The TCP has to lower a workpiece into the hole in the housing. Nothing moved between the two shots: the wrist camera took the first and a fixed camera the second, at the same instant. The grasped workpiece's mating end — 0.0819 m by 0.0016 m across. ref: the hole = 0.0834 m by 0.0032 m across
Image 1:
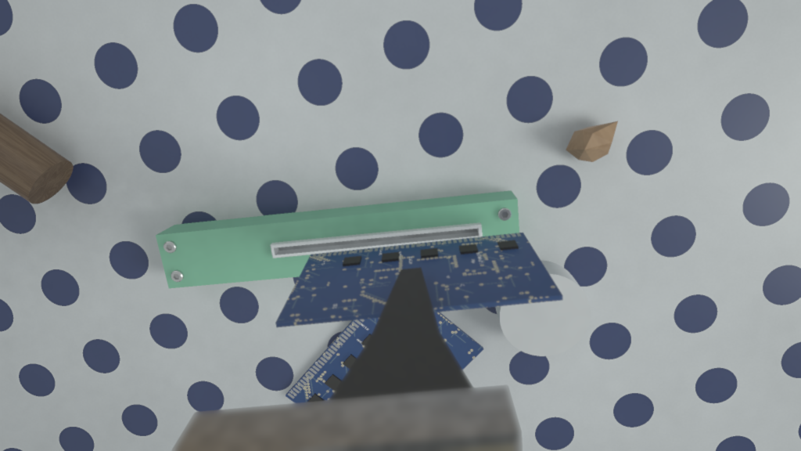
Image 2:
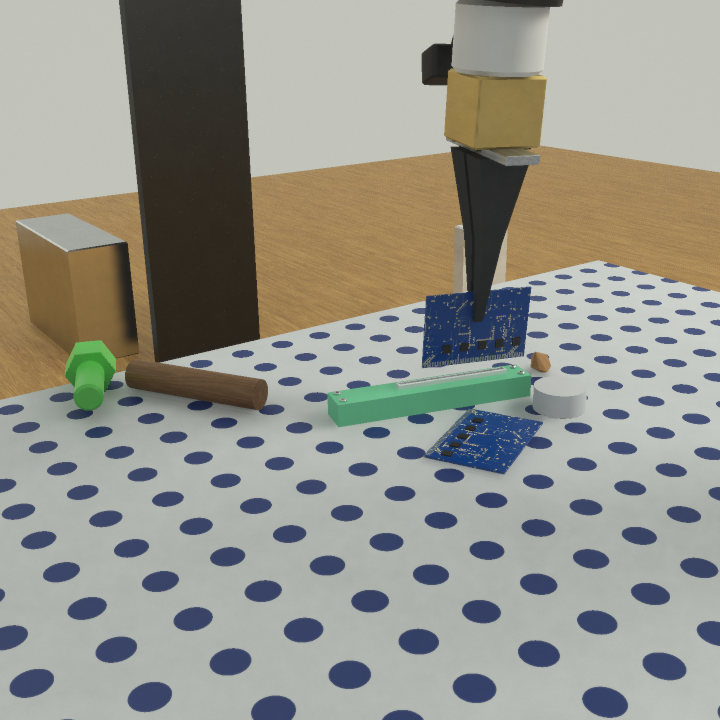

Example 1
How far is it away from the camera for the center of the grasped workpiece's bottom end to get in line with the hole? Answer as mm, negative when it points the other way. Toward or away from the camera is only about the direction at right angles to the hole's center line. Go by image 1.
5.2
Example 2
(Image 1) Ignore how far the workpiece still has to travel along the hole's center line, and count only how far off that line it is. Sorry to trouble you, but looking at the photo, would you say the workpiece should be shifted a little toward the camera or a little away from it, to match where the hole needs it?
away
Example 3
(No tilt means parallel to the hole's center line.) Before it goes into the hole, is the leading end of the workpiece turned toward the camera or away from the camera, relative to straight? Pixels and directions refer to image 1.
toward
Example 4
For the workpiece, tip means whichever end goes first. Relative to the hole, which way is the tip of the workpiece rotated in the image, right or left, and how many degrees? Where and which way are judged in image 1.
Left, 3 degrees
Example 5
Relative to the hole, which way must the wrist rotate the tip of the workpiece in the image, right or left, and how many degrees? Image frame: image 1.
Right, 3 degrees
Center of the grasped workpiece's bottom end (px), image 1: [415, 245]
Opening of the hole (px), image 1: [374, 242]
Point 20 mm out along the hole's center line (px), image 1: [369, 258]
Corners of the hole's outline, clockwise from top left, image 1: [274, 247], [477, 228], [477, 236], [275, 255]
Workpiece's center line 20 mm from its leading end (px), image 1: [416, 265]
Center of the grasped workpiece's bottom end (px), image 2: [473, 361]
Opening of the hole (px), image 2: [452, 375]
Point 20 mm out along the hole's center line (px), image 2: [452, 350]
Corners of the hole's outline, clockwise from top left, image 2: [398, 383], [501, 367], [503, 368], [400, 384]
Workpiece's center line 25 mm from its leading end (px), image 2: [476, 330]
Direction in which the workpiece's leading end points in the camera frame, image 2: [-0.03, 0.92, 0.40]
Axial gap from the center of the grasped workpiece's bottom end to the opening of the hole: 8.6 mm
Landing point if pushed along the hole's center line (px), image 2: [473, 372]
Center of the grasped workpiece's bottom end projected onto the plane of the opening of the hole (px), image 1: [416, 238]
